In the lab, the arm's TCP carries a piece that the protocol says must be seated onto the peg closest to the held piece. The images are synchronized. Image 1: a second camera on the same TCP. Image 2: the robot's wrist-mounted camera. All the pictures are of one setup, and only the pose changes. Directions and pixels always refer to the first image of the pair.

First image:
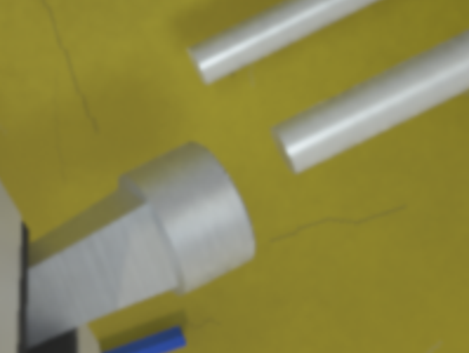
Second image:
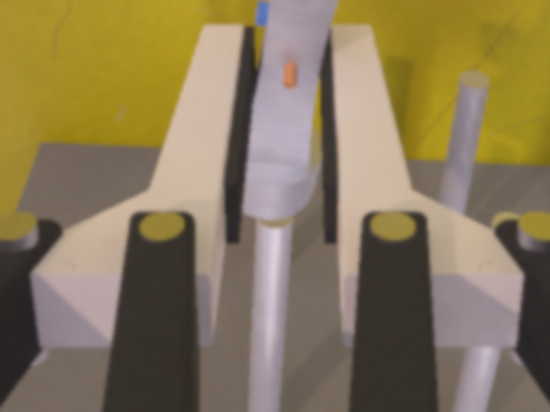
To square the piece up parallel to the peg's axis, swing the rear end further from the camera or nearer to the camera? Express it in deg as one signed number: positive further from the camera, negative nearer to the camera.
12.0

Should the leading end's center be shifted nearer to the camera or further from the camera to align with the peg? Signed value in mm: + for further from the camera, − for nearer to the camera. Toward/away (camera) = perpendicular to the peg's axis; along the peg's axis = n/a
0.6
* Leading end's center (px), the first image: [220, 199]
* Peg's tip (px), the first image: [282, 150]

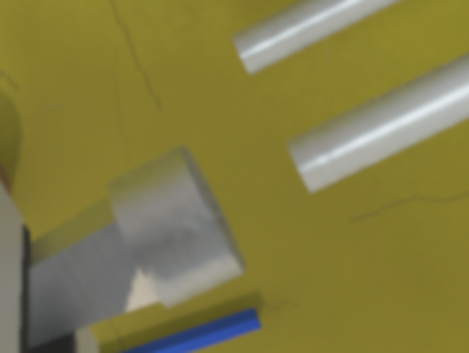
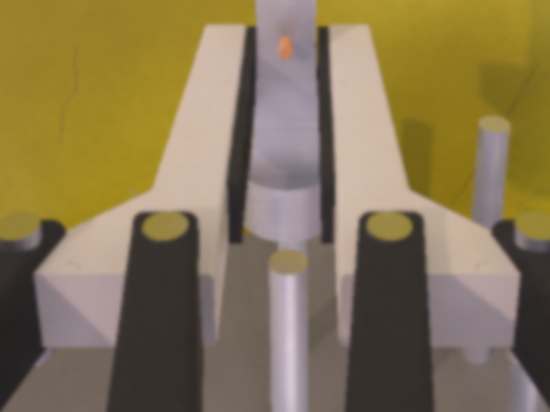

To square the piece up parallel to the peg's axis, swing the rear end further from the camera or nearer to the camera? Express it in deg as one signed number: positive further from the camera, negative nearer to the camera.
0.0

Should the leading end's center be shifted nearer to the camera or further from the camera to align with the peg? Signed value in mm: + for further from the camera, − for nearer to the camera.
0.0
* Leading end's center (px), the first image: [215, 207]
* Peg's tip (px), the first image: [297, 167]

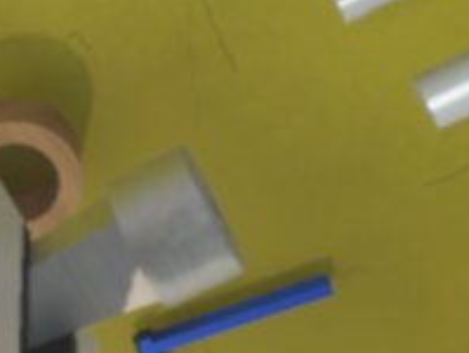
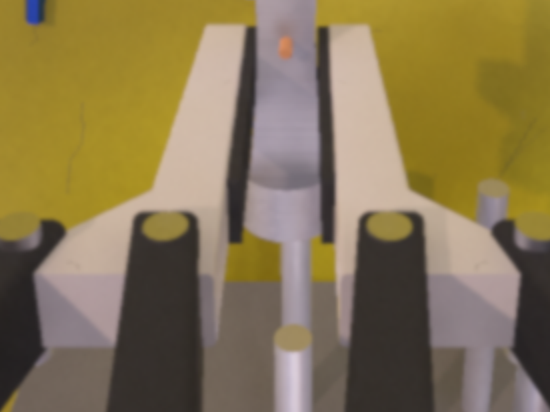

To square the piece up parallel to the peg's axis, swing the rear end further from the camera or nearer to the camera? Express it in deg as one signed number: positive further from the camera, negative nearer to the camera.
0.0

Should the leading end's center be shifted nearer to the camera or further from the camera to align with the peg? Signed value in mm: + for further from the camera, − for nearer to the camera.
-1.2
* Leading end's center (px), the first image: [215, 207]
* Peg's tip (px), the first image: [424, 104]

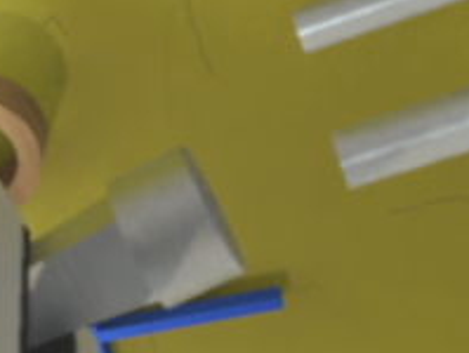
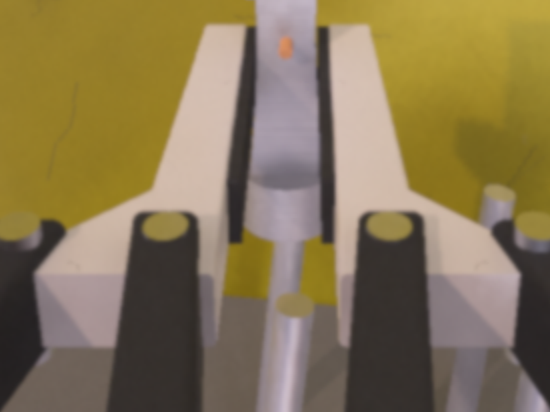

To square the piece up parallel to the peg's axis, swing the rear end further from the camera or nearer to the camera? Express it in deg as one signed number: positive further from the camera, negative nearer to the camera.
2.5

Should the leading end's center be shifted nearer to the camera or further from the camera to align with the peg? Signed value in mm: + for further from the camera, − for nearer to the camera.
-4.5
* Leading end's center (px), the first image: [215, 207]
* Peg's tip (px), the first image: [339, 160]

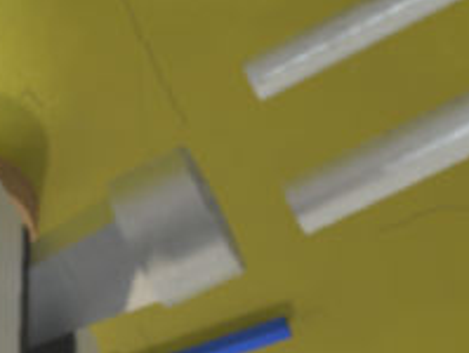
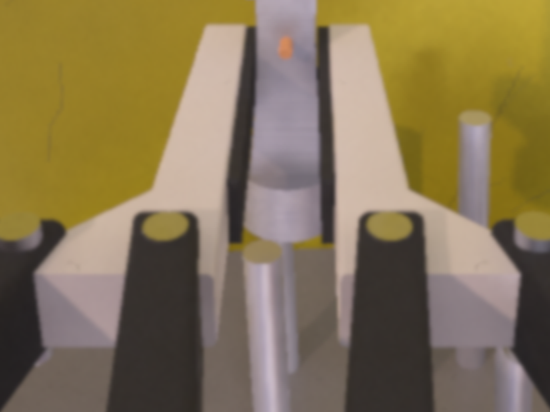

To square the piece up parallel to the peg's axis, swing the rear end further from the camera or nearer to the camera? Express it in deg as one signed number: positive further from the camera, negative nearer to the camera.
3.6

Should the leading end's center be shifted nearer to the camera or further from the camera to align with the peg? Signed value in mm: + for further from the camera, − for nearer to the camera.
1.9
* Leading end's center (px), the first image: [215, 207]
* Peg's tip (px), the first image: [294, 208]

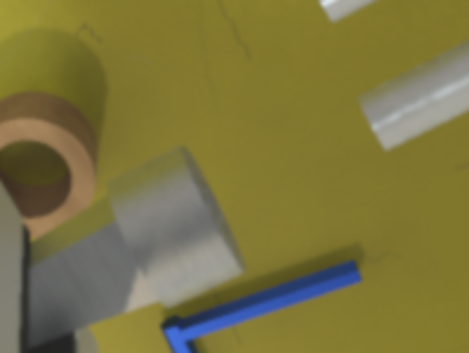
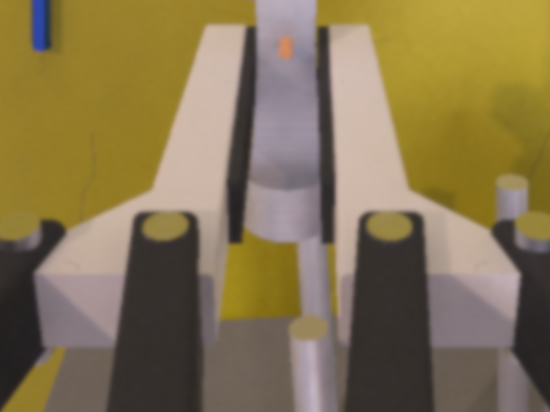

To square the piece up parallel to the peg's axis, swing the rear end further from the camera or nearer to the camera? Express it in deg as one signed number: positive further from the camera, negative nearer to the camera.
6.6

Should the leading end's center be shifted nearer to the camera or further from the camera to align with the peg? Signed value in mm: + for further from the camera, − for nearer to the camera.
-3.9
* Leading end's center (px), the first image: [215, 207]
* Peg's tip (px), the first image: [371, 123]
